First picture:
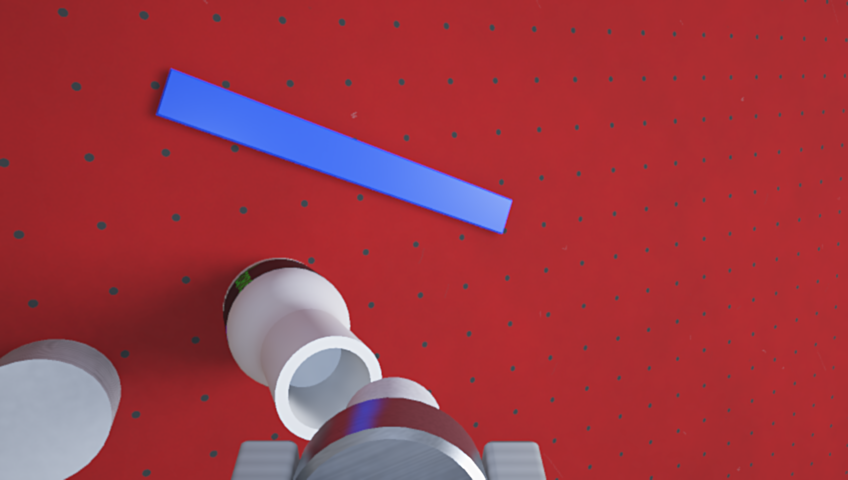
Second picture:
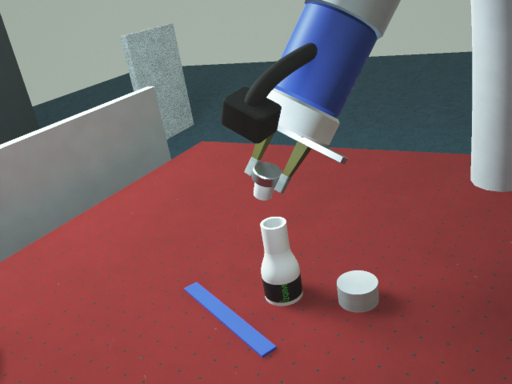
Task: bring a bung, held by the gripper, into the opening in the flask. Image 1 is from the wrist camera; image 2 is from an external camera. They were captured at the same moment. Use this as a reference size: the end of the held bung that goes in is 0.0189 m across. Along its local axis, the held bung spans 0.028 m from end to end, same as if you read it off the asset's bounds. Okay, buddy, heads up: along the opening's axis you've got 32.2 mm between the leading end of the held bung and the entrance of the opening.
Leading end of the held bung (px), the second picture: (262, 194)
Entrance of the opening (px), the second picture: (273, 222)
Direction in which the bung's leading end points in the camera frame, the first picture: [-0.05, -0.10, 0.99]

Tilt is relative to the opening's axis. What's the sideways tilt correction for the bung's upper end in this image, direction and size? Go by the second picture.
Left, 16°

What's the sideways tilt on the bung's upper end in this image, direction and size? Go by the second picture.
Right, 16°

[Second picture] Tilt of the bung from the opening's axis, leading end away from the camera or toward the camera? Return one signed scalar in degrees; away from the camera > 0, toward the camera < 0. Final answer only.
14

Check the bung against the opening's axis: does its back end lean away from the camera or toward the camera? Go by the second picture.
Toward
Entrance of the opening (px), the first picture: (330, 388)
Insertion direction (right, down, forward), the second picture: [0.15, 0.90, 0.41]
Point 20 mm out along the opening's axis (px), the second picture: (270, 204)
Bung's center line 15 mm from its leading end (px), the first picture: (391, 473)

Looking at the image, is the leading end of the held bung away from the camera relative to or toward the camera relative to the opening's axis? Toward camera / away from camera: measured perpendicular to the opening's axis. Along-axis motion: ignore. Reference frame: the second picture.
Toward

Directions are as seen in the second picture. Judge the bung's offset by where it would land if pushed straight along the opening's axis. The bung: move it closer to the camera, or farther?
Farther
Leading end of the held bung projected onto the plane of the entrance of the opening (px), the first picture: (343, 365)

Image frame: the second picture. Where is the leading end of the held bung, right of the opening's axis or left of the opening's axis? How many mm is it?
Left, 5.6 mm

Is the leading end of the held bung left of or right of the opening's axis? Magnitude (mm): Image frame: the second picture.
Left, 5.6 mm
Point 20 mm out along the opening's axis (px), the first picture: (355, 426)
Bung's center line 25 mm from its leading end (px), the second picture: (267, 172)
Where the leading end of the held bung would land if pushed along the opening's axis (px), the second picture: (267, 224)
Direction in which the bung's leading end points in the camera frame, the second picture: [-0.15, 0.79, 0.60]
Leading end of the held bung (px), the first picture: (392, 425)
